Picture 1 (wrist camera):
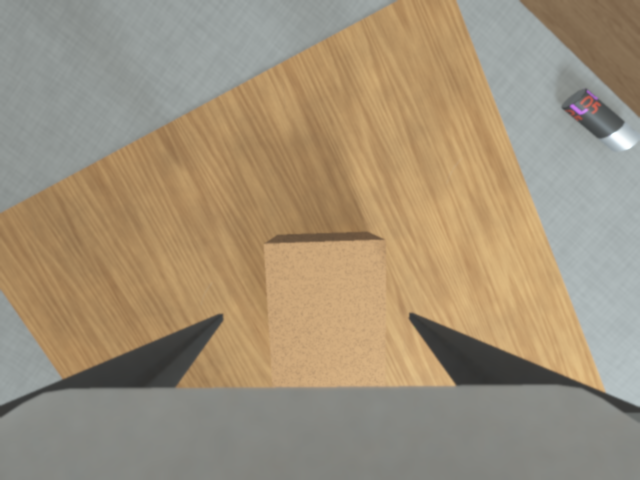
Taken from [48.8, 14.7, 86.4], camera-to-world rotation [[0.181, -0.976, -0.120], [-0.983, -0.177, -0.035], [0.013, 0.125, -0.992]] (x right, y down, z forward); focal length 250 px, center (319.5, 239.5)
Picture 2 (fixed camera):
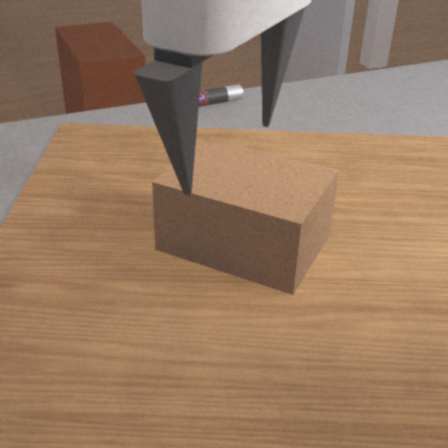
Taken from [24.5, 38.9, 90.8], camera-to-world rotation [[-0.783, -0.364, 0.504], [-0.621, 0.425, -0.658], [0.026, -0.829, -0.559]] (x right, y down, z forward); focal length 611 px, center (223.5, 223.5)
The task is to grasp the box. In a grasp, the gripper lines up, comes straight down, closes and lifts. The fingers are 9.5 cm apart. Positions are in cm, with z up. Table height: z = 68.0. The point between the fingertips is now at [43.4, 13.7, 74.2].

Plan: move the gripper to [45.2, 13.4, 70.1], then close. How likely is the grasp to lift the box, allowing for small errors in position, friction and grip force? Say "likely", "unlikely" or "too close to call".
likely
